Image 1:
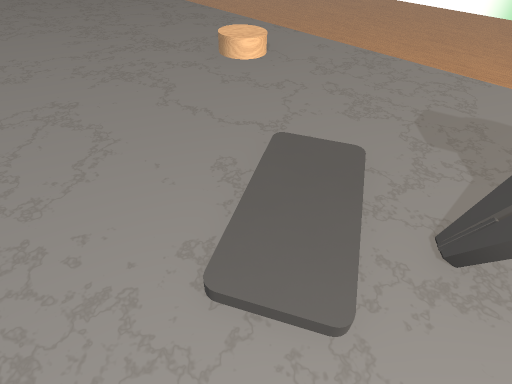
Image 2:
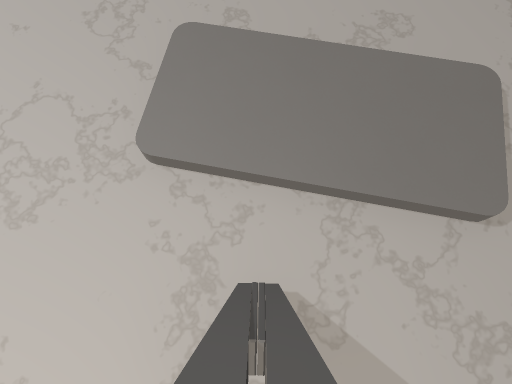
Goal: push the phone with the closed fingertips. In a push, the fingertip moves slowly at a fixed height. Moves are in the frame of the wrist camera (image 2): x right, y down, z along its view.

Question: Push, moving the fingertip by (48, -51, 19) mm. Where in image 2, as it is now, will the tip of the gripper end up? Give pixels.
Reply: (379, 154)

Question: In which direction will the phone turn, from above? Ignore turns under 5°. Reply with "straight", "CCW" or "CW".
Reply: CCW
